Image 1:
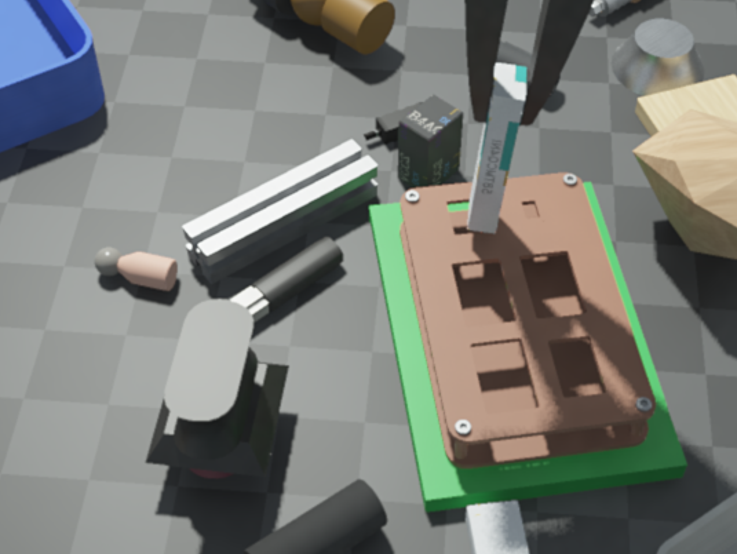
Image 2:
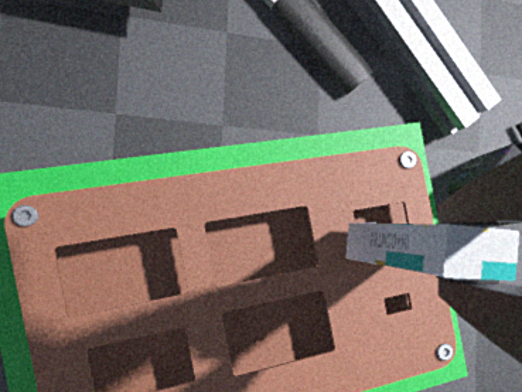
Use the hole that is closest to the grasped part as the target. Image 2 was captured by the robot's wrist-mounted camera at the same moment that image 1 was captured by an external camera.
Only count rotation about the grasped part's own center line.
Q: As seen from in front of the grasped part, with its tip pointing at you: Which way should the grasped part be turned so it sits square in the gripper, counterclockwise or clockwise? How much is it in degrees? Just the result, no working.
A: 5° clockwise
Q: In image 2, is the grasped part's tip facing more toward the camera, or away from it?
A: away
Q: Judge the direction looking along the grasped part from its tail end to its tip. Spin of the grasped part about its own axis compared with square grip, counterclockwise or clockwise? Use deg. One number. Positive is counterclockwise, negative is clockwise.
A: -5
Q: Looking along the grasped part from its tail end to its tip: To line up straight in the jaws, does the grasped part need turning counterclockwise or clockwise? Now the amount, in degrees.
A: 5° counterclockwise
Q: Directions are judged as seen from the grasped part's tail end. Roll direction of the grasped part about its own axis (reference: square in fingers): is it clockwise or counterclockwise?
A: clockwise
